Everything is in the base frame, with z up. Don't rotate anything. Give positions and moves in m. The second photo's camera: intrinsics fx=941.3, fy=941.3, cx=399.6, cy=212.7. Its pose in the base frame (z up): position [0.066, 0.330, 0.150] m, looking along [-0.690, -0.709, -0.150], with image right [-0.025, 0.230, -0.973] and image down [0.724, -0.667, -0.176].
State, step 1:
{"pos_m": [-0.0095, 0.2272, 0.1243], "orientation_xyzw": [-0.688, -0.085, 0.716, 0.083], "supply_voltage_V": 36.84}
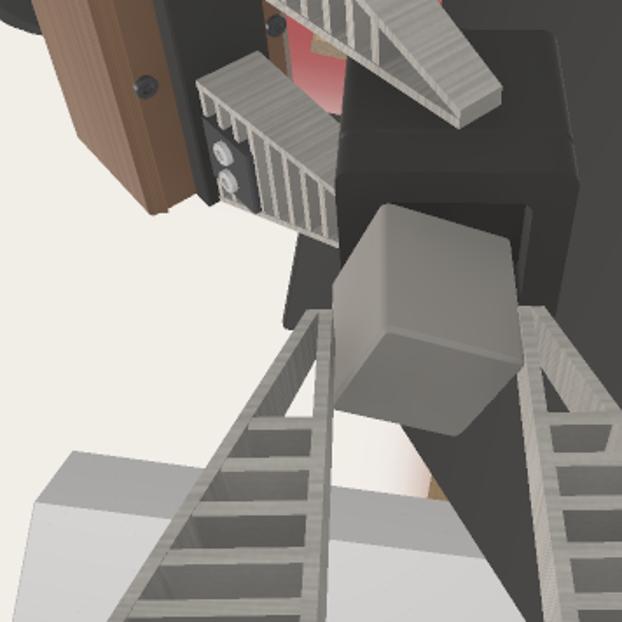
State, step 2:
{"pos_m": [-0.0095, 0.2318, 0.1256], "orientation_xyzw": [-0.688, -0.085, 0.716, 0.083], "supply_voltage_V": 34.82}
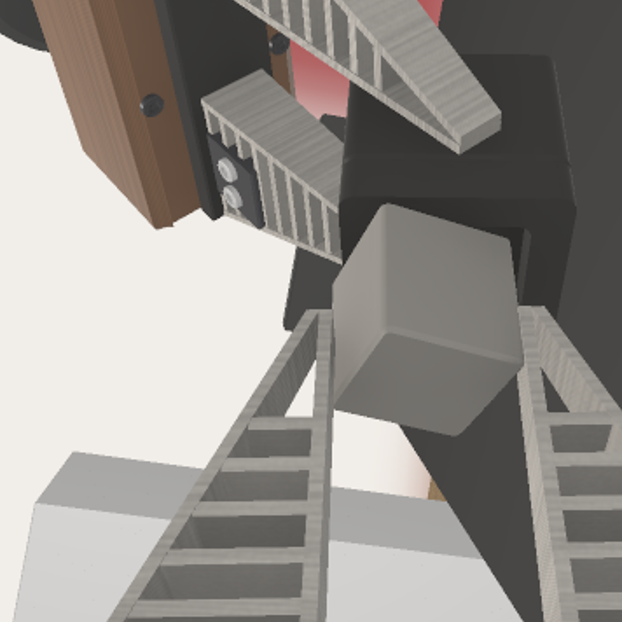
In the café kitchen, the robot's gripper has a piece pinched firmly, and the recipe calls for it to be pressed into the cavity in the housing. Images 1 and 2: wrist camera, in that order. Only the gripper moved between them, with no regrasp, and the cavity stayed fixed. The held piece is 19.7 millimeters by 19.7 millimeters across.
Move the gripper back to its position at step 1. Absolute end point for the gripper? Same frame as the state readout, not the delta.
[-0.0095, 0.2272, 0.1243]
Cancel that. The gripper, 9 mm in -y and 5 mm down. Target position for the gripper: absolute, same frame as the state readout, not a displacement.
[-0.0095, 0.2228, 0.1206]
